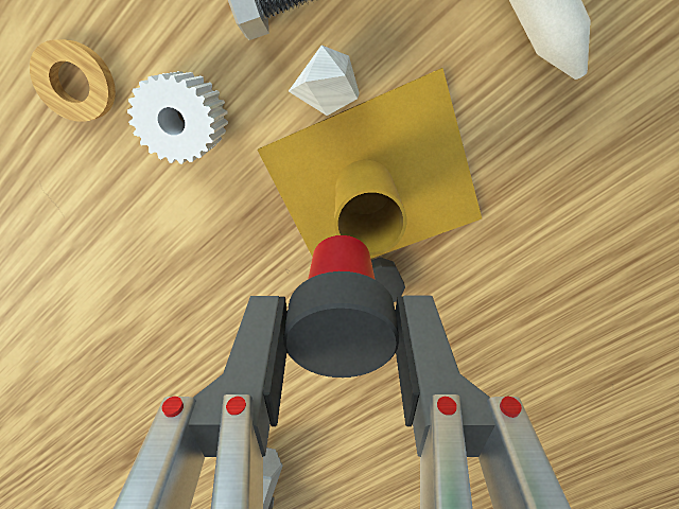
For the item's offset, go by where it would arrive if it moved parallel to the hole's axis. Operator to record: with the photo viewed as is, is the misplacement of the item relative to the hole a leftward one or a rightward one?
Leftward
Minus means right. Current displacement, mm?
12.7 mm
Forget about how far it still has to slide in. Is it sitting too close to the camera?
No
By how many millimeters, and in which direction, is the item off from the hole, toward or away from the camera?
9.6 mm away from the camera
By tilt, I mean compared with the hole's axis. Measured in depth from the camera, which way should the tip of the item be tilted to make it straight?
Away from the camera
